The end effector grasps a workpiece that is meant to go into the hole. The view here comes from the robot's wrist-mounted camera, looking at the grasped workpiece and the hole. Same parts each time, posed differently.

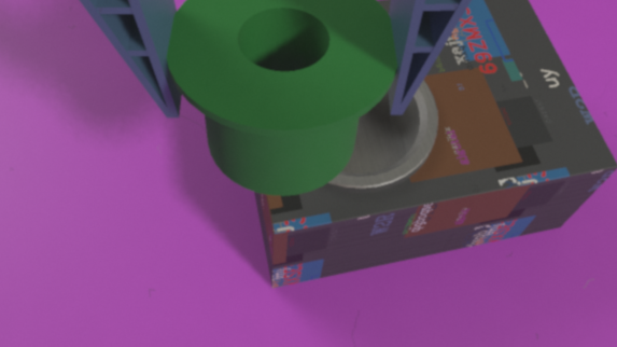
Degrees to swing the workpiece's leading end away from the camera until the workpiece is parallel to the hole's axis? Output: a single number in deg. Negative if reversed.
8

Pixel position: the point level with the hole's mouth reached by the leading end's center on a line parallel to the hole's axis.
(279, 187)

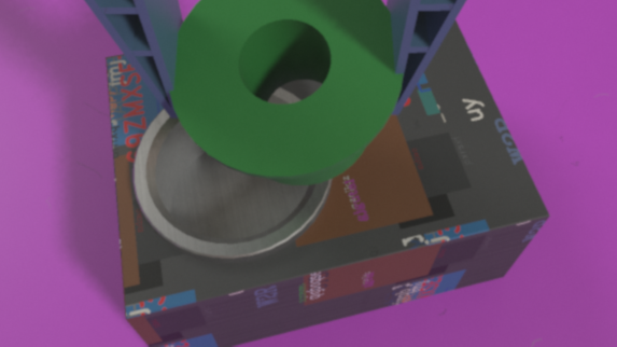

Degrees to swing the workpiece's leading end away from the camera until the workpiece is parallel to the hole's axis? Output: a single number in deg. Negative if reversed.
-10

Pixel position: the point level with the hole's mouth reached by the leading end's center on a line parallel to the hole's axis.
(302, 144)

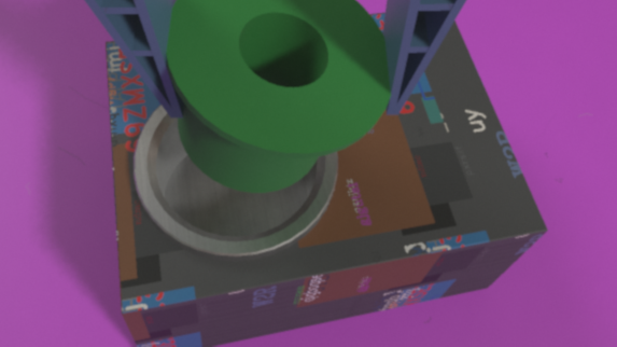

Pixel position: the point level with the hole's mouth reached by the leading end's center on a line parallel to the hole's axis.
(250, 149)

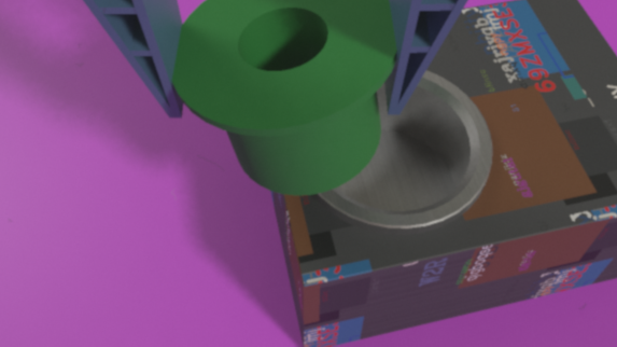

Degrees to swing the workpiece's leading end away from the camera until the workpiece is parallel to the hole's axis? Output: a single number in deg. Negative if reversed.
3

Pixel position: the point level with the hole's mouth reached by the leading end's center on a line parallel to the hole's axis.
(307, 158)

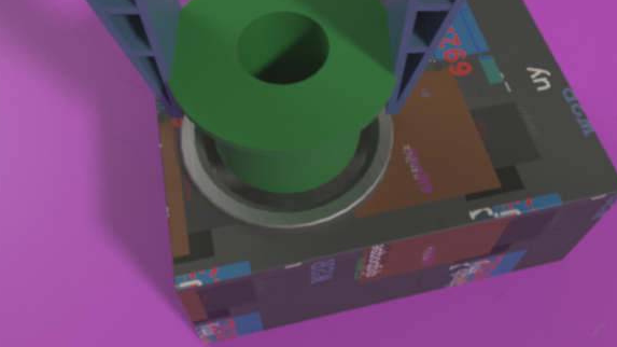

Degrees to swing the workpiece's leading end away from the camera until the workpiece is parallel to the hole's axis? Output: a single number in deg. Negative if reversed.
0

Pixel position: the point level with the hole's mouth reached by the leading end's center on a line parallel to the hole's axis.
(287, 126)

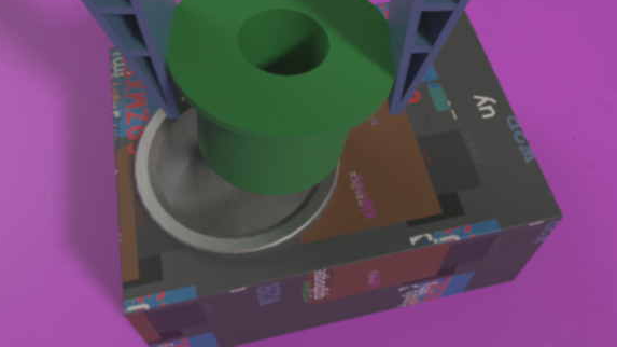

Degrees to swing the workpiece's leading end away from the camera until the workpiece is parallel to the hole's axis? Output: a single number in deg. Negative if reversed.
4

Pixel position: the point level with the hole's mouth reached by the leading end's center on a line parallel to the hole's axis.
(273, 151)

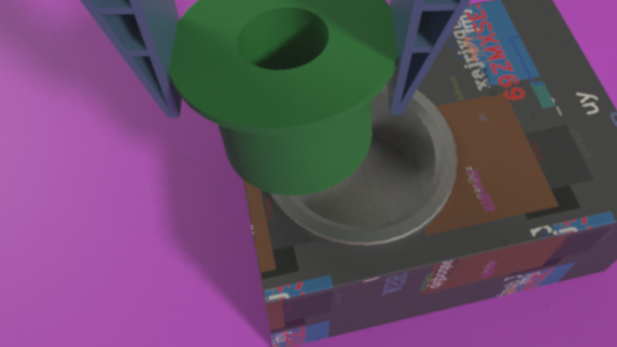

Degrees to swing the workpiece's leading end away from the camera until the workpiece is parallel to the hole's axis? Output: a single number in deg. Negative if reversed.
8

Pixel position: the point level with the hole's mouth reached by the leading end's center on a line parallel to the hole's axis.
(298, 161)
